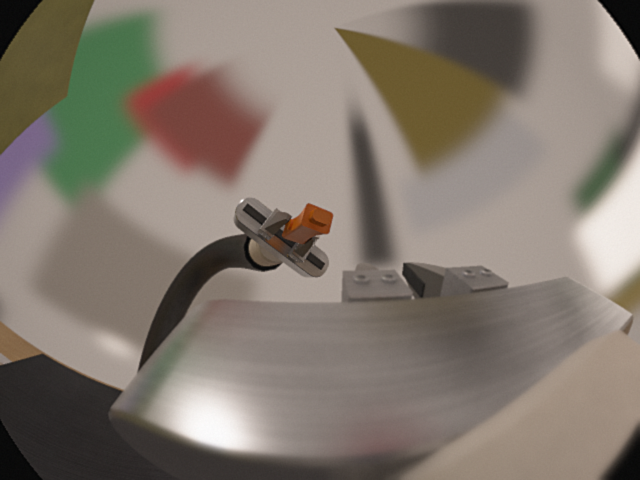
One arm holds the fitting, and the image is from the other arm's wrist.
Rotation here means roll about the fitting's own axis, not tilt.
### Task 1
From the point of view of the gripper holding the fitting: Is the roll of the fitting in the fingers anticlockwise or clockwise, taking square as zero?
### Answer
Clockwise
